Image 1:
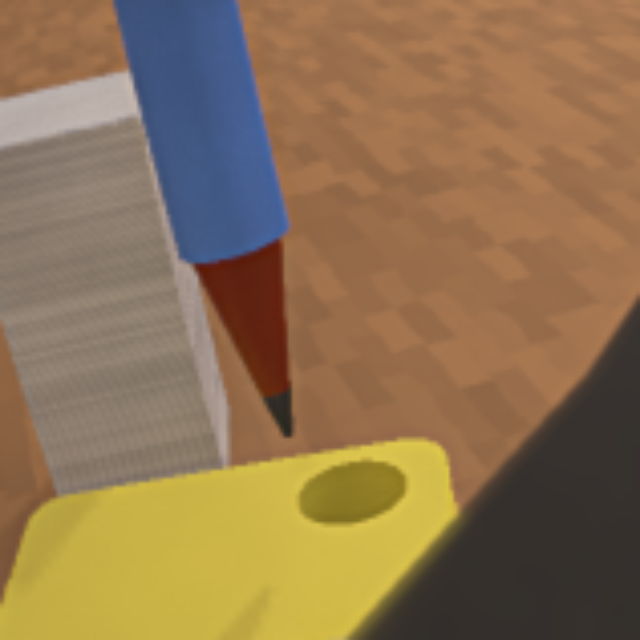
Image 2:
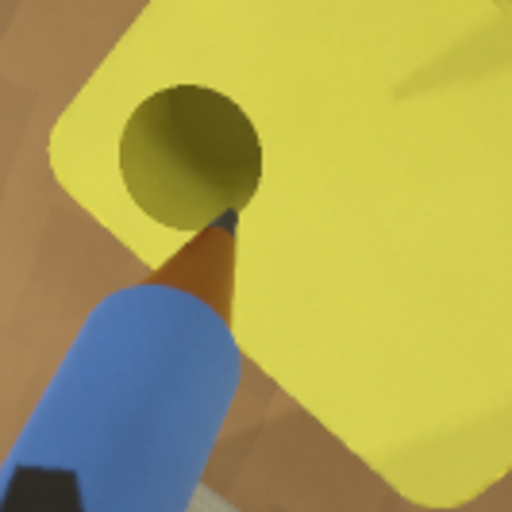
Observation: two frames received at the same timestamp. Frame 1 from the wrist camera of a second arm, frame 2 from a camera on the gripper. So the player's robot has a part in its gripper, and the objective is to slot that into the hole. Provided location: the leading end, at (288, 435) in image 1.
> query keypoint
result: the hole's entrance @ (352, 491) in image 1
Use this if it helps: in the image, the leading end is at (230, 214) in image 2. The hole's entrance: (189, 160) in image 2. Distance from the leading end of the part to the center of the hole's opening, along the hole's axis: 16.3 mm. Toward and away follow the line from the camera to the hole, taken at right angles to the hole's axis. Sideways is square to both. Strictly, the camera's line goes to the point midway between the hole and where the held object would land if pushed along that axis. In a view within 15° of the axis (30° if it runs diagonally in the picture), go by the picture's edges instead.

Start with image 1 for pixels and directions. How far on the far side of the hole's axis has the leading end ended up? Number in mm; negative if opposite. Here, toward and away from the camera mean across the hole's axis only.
-3.9
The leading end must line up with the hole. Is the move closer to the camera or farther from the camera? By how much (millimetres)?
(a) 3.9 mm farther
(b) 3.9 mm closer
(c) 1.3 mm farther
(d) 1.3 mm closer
a
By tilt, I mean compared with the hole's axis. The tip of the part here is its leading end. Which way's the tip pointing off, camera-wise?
Toward the camera.
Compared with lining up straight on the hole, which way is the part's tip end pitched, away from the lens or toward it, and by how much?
Toward the lens, 6°
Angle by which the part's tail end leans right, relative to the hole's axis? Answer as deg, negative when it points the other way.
-3
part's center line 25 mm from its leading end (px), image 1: (249, 298)
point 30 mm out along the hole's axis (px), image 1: (320, 341)
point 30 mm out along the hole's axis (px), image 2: (130, 239)
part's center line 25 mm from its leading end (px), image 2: (181, 314)
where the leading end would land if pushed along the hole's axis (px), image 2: (257, 172)
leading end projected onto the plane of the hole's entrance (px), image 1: (307, 514)
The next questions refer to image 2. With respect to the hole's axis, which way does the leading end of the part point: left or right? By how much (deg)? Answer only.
0 degrees
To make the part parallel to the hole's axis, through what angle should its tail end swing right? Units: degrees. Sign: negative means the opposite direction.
0
